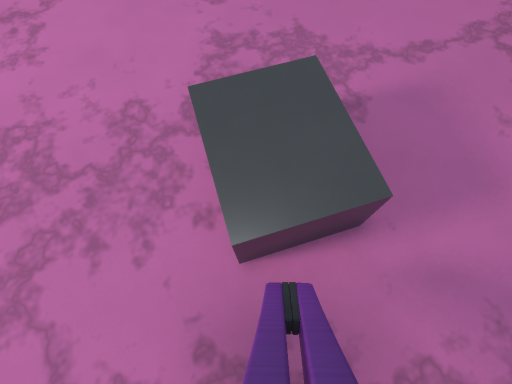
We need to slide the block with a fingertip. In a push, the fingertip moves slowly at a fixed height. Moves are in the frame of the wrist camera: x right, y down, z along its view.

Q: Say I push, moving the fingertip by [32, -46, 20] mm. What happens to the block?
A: It slides, and turns counterclockwise by about 25° (seen from above).

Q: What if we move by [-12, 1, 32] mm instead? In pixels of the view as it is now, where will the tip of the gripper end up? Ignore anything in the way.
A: [255, 268]
